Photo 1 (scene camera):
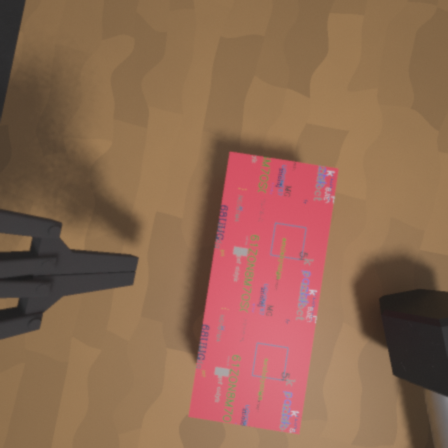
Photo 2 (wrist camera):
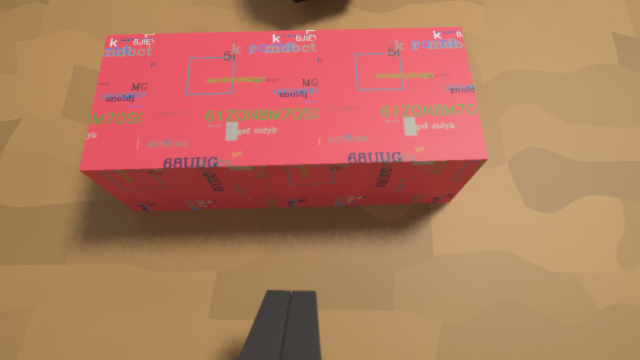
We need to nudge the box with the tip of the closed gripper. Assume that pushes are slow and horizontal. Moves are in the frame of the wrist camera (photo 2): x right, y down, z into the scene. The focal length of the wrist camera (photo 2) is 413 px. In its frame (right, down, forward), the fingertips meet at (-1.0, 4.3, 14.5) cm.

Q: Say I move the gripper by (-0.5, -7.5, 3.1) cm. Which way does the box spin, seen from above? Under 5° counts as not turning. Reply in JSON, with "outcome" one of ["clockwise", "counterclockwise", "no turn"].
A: {"outcome": "no turn"}
